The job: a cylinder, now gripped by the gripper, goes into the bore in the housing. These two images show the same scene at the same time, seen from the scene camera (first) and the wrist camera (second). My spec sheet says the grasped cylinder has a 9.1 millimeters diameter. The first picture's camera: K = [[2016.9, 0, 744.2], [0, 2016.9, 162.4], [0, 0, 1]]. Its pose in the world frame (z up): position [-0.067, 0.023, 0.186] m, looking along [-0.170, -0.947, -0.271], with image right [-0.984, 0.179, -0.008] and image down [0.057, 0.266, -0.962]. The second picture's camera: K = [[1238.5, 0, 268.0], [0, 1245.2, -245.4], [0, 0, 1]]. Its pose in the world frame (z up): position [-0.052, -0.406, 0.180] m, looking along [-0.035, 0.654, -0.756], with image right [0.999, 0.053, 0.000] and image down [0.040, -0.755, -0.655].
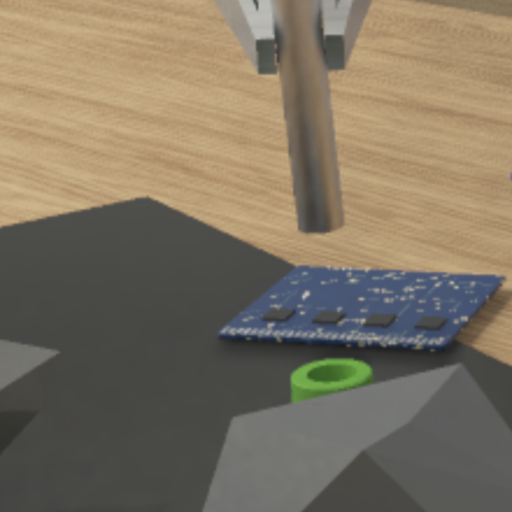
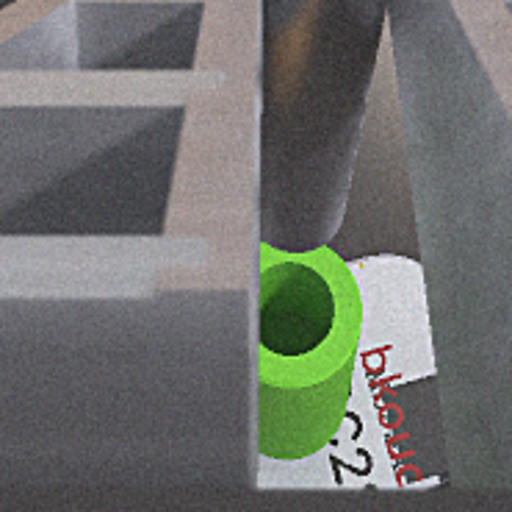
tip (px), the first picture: x=321, y=225
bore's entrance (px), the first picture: x=331, y=373
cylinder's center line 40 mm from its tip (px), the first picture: x=298, y=28
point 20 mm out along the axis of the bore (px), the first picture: x=325, y=278
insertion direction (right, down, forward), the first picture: [0.01, 0.96, 0.27]
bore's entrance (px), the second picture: x=290, y=308
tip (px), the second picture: x=294, y=203
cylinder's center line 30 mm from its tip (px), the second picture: x=319, y=27
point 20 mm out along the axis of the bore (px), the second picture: x=292, y=242
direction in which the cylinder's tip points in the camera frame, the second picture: [-0.05, 0.69, 0.72]
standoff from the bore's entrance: 30.7 mm
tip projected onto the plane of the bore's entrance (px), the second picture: x=290, y=310
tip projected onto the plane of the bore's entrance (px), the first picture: x=331, y=372

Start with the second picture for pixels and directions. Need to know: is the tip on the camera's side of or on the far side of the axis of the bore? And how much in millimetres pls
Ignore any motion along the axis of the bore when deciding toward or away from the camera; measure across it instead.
camera's side, 0.3 mm

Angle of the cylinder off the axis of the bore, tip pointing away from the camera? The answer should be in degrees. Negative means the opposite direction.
-3.2

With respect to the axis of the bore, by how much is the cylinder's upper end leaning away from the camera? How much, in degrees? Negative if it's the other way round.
3.2

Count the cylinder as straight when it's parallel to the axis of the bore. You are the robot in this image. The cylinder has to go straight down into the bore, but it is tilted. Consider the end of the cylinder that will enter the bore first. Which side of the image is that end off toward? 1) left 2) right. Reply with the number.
1

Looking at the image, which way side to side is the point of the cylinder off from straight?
Left
